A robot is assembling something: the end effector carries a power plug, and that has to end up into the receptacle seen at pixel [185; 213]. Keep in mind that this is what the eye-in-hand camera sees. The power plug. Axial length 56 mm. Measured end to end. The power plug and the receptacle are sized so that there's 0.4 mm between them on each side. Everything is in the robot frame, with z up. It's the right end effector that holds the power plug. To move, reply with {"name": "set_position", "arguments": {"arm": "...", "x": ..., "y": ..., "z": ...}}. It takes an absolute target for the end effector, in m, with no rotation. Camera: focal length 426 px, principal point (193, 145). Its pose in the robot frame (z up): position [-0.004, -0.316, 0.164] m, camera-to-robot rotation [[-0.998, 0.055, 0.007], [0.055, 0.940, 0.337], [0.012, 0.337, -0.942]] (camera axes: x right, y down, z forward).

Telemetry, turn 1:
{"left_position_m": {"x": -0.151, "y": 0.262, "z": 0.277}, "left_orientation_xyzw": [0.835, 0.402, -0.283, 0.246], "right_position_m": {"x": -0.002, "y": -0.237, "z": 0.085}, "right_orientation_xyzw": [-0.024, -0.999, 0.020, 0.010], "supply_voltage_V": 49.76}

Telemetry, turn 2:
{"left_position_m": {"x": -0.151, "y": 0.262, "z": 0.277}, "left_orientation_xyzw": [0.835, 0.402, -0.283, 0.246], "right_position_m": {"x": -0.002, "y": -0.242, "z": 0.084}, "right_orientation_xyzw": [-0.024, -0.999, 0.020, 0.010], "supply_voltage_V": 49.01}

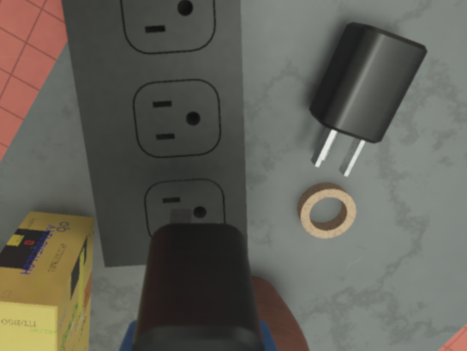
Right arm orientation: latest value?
[-0.024, -0.999, 0.020, 0.010]
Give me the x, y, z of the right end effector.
{"x": -0.002, "y": -0.242, "z": 0.084}
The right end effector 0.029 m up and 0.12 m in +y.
{"name": "set_position", "arguments": {"arm": "right", "x": -0.002, "y": -0.122, "z": 0.113}}
